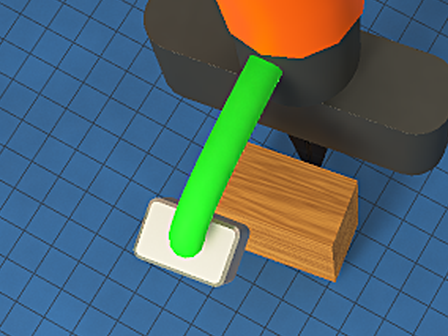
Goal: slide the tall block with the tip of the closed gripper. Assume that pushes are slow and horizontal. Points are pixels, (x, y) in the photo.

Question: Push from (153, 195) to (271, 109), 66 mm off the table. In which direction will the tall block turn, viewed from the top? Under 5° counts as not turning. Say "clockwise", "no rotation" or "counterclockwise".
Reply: clockwise
